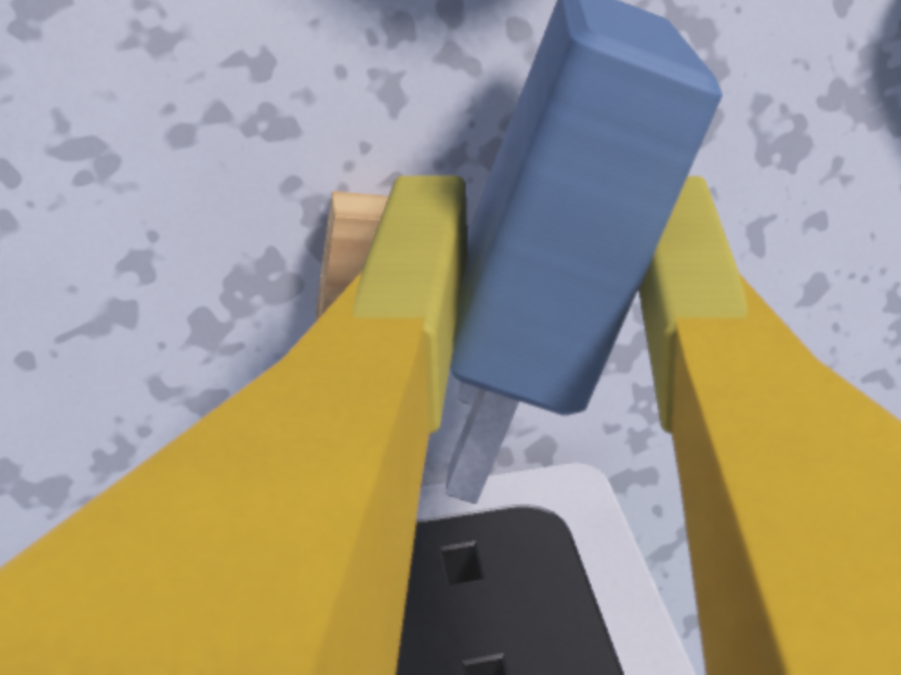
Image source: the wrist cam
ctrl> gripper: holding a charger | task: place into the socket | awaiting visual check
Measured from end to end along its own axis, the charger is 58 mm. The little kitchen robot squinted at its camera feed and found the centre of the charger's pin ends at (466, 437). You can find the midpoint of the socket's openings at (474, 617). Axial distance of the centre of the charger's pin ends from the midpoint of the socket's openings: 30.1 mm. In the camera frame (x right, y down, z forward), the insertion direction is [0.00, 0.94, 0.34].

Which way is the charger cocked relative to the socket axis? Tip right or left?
Left
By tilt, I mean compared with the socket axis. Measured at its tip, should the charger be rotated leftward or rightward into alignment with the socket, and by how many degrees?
Rightward, 21°
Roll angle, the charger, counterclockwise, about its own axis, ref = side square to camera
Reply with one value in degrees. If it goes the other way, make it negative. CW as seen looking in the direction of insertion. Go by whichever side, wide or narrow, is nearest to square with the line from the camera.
8
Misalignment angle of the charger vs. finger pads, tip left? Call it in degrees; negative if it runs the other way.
21
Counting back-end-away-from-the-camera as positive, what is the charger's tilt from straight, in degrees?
3 degrees
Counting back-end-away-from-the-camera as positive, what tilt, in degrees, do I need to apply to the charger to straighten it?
-3 degrees
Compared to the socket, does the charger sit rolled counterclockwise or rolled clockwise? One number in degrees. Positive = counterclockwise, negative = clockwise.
-14
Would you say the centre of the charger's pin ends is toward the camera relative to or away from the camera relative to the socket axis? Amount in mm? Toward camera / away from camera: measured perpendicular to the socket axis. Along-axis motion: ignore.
0.1 mm toward
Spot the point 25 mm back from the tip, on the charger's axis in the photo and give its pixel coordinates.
(534, 269)
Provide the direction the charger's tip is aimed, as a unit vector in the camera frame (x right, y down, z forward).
[-0.36, 0.90, 0.23]
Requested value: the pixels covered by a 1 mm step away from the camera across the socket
5.5
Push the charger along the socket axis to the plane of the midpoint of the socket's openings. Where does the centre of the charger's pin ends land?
(472, 618)
